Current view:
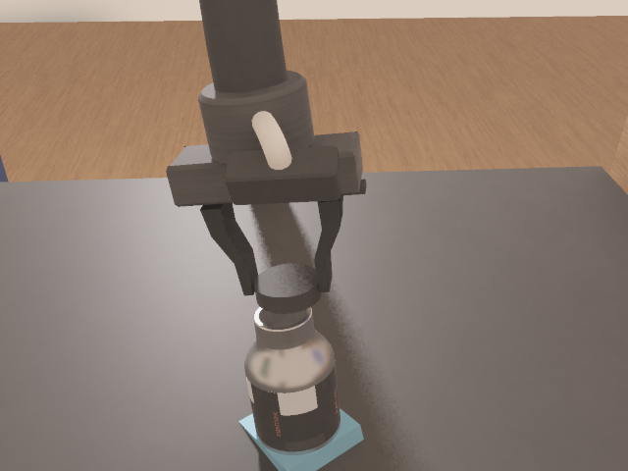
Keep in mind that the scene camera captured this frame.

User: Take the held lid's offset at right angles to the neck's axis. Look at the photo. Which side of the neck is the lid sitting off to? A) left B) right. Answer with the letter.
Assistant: B

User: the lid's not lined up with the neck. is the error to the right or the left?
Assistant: to the right
